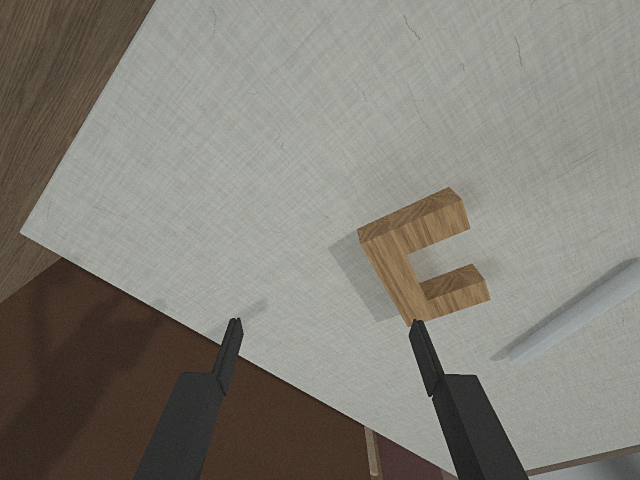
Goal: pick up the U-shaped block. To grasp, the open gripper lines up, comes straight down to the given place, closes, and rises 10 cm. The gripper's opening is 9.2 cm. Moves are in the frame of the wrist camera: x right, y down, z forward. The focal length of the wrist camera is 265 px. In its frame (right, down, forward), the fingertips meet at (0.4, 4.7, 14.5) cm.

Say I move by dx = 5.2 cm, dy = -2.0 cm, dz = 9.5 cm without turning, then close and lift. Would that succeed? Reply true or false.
true
